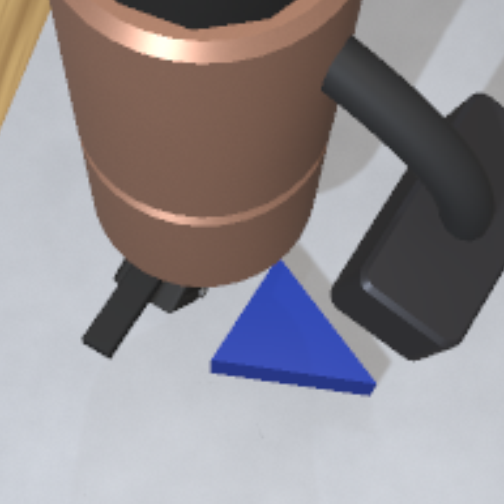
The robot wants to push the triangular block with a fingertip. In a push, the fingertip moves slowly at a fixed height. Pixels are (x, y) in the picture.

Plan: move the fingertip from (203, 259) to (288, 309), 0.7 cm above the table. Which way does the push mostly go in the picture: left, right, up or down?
right

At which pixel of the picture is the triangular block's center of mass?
(286, 339)

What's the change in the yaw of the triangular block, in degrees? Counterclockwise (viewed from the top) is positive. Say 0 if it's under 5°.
-16
